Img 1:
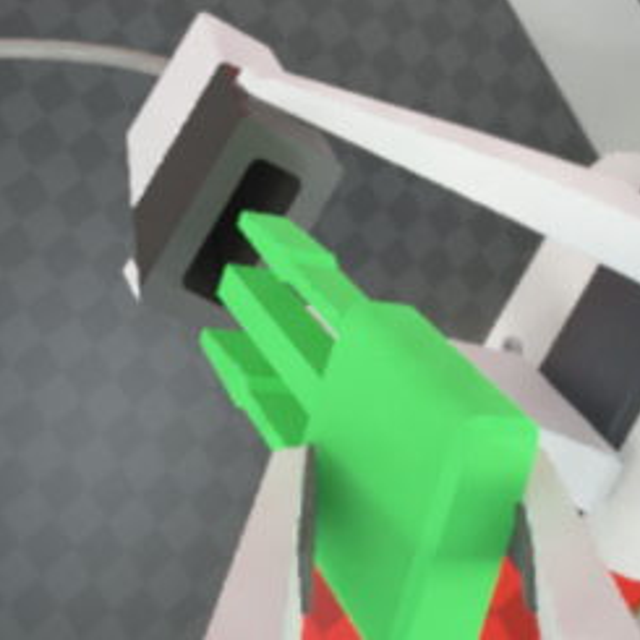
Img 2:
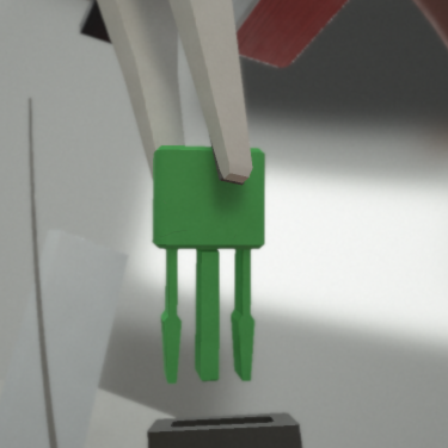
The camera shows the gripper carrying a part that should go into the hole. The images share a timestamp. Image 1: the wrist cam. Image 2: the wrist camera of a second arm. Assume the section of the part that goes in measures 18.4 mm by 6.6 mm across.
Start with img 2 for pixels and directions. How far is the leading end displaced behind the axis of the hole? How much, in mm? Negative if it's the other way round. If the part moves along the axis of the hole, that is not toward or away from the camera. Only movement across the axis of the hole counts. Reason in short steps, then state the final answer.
Img 2: leading end at (206, 376), hole at (221, 421)
Img 1: leading end at (244, 279), hole at (242, 232)
Let g be the gap along the axis, d the offset away from img 2's camera, and s the offset to the right in img 2
s ≈ -2.2 mm
In img 2 it looks 8.2 mm out along the axis: 0.99 g + 0.14 d = 8.2
In img 1 it looks 5.2 mm out along the axis: 0.43 g - 0.66 d - 0.62 s = 5.2
Solving: g = 8.3 mm, d = -0.4 mm
=> -0.4
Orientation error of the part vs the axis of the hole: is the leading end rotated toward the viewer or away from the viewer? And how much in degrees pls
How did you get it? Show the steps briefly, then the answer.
If it were straight, the part would be seen about 86° from end-on
It's seen about 71° from end-on
Its tail end leans 86 - 71 = 15° toward the viewer, so its leading end points away from the viewer
=> 15° away
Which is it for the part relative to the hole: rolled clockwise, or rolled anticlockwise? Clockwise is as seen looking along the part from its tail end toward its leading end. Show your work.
Across its leading end, its midline runs from (165, 377) to (246, 375)
Matched to the hole, that would run from (165, 374) to (248, 378)
So it's rolled about 12° anticlockwise
=> anticlockwise
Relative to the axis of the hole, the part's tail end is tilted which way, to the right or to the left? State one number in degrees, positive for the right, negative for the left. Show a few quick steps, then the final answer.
Leading end at (206, 376)
30 mm back along its center line: (207, 226)
If it were straight, that would be at (194, 230)
The difference has a component of 13.0 px to the right
At about 4.69 px/mm, that's 13.0 / 4.69 = 2.8 mm
Its tail end leans asin(2.8 / 30) = 5° that way, so its leading end points to the left
=> 5
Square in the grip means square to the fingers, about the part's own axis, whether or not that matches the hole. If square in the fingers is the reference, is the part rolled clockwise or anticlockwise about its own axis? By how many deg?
26° clockwise
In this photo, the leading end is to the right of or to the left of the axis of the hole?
left
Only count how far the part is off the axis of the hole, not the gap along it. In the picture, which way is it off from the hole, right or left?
left
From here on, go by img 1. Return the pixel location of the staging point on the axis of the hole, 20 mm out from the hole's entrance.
(266, 311)
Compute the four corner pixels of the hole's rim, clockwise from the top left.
(255, 153), (306, 180), (229, 311), (177, 285)
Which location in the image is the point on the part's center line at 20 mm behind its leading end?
(321, 373)
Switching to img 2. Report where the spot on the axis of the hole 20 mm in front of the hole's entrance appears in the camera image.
(212, 315)
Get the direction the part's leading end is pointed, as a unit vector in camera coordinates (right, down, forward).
[-0.01, 1.00, -0.06]
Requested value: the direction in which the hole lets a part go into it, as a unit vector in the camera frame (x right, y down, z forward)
[0.06, 0.94, -0.33]
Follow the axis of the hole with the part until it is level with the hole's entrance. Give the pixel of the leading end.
(210, 422)
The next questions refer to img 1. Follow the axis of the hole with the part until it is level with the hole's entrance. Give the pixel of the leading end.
(236, 249)
